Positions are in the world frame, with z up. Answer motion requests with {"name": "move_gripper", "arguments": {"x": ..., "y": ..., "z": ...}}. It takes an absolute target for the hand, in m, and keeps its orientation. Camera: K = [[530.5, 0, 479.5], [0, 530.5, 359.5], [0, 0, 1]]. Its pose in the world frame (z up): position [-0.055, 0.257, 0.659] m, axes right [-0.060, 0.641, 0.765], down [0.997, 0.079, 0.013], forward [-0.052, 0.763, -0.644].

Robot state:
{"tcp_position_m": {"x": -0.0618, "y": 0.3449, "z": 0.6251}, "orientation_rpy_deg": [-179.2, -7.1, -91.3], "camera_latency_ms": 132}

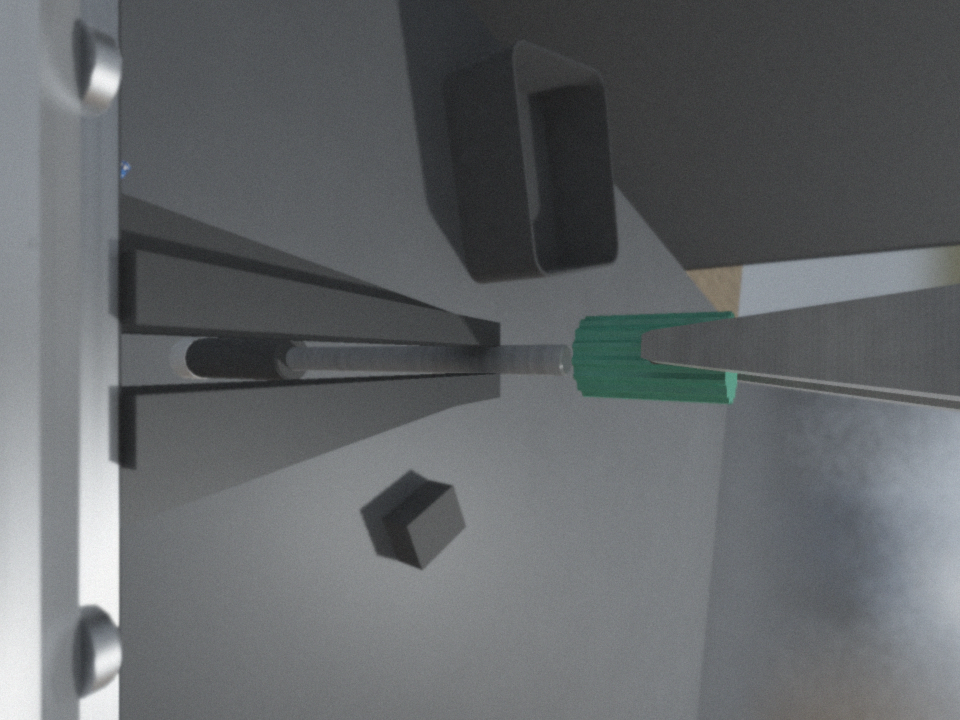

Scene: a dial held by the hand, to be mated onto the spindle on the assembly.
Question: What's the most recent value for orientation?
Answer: [-179.2, -7.1, -91.3]
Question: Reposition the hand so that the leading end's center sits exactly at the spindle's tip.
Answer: {"name": "move_gripper", "arguments": {"x": -0.0609, "y": 0.3430, "z": 0.6220}}
